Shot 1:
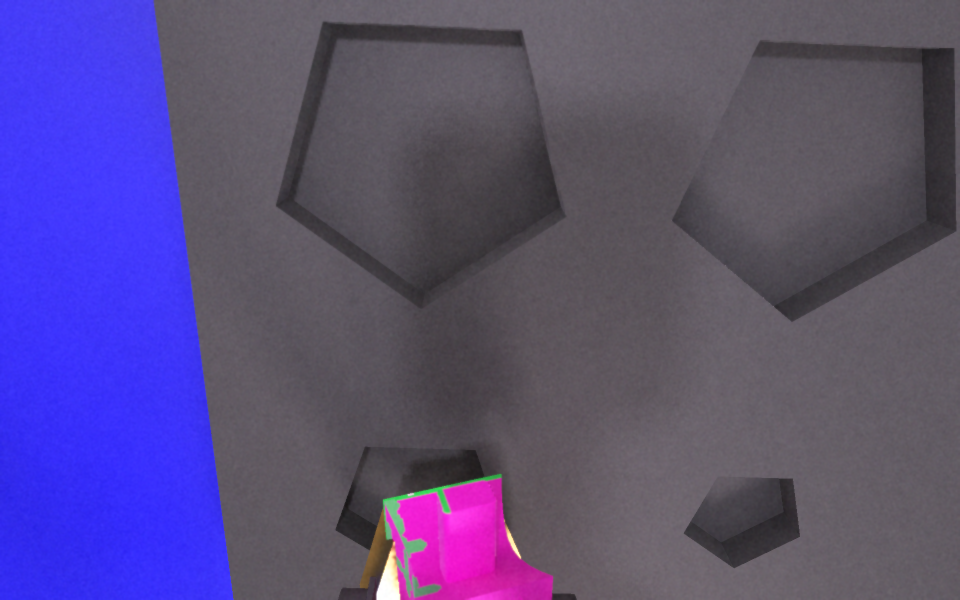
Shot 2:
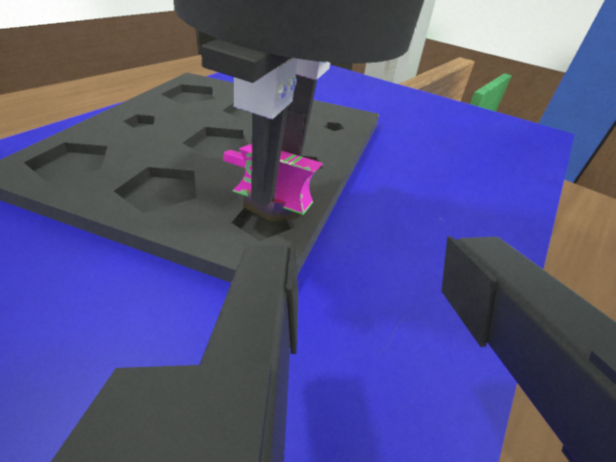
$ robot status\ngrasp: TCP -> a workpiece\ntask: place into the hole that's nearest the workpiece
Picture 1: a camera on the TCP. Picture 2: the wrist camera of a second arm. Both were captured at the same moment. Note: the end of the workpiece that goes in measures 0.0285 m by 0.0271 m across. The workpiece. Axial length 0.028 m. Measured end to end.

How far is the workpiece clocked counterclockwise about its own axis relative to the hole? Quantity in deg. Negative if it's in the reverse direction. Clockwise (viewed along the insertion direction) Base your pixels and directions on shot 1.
3
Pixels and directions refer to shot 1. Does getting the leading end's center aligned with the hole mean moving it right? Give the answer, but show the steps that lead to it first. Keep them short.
Leading end at (436, 539), hole at (420, 510)
Gap along the axis ≈ 4.5 mm
Pushed straight in, it lands at (438, 521)
Its miss has a component of 19.2 px right
Scale that way ≈ 5.45 px/mm
Offset = 19.2 / 5.45 = 3.5 mm
Answer: No
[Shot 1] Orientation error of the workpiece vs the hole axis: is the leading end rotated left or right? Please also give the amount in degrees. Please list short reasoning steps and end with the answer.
Leading end at (436, 539)
10 mm back along its center line: (451, 583)
If it were straight, that would be at (432, 582)
The difference has a component of 18.5 px right
At about 6.11 px/mm, that's 18.5 / 6.11 = 3.0 mm
Its tail end leans asin(3.0 / 10) = 17° that way, so its leading end points left
Answer: Left, 17°
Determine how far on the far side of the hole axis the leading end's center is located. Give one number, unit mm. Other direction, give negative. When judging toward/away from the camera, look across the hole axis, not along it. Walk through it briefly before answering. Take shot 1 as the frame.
Shot 1: leading end at (436, 539), hole at (420, 510)
Shot 2: leading end at (271, 209), hole at (264, 218)
Let g be the gap along the axis, d the offset away from shot 1's camera, and s the offset to the right in shot 1
s ≈ 3.5 mm
In shot 1 it looks 4.5 mm out along the axis: 0.64 g + 0.77 d - 0.02 s = 4.5
In shot 2 it looks 4.7 mm out along the axis: 0.77 g - 0.32 d + 0.55 s = 4.7
Solving: g = 4.5 mm, d = 2.2 mm
Answer: 2.2
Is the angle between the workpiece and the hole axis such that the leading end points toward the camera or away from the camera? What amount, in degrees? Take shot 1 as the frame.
Toward, 2°
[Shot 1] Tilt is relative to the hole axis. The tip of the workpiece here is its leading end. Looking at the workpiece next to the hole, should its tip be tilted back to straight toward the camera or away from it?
Its tip should be tilted back away from the camera.
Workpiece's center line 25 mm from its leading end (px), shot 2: (281, 161)
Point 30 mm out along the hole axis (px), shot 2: (263, 167)
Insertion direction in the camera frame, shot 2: [-0.07, 0.75, 0.66]
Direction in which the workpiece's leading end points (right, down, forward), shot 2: [-0.23, 0.87, 0.42]
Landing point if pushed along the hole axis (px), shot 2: (271, 216)
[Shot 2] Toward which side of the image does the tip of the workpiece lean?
Left
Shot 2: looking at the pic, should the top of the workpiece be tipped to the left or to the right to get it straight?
left
